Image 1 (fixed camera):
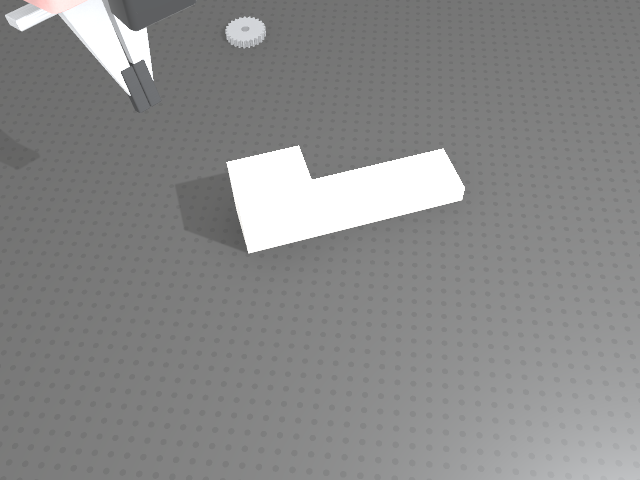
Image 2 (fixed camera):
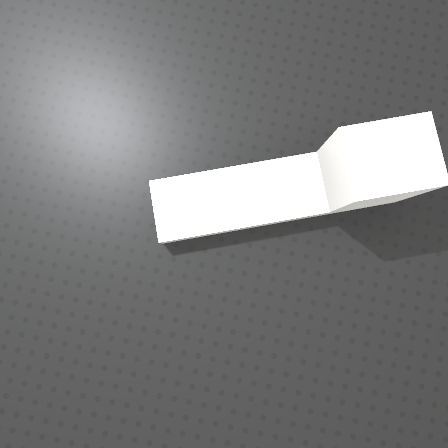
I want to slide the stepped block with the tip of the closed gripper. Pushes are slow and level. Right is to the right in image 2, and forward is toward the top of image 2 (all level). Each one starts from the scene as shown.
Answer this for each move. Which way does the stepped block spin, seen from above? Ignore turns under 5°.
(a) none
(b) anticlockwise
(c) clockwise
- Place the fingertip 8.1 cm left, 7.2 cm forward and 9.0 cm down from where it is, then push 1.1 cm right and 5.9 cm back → c
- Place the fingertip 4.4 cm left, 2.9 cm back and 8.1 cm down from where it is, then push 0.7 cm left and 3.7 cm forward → b
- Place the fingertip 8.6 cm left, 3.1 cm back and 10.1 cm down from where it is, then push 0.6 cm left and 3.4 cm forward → b
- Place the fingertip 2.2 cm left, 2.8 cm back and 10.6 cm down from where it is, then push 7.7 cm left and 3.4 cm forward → b
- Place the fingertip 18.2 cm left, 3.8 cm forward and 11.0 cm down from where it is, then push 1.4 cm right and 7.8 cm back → b
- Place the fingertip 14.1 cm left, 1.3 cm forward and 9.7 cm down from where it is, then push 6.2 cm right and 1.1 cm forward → c
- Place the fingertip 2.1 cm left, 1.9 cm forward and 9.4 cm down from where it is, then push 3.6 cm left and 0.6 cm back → a
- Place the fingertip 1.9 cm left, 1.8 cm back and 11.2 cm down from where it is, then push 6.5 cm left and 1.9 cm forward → b
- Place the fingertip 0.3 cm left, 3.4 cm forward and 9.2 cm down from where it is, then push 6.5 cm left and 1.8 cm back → a
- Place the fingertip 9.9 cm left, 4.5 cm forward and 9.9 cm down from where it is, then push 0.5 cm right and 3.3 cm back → c
